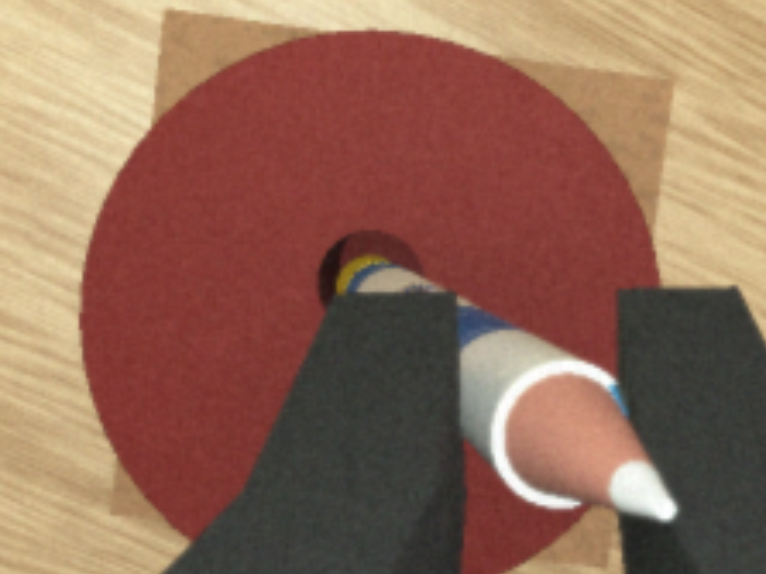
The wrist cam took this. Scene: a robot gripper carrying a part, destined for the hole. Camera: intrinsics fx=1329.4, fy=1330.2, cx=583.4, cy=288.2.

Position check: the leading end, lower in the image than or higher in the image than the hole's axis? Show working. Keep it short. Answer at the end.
Leading end at (370, 290), hole at (371, 283)
Gap along the axis ≈ 2.3 mm
Pushed straight in, it lands at (371, 288)
Its miss has a component of 5.4 px down in the image
Scale that way ≈ 6.56 px/mm
Offset = 5.4 / 6.56 = 0.8 mm
Answer: Lower

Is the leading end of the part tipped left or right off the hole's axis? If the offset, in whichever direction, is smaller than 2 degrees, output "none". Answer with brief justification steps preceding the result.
Leading end at (370, 290)
50 mm back along its center line: (424, 330)
If it were straight, that would be at (334, 332)
The difference has a component of 89.6 px right
At about 8.88 px/mm, that's 89.6 / 8.88 = 10.1 mm
Its back end leans asin(10.1 / 50) = 12° that way, so its leading end points left
Answer: Left

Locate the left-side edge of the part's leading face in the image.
(341, 291)

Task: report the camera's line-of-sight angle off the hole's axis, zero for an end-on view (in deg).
7 degrees

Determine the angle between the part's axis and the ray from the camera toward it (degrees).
9 degrees
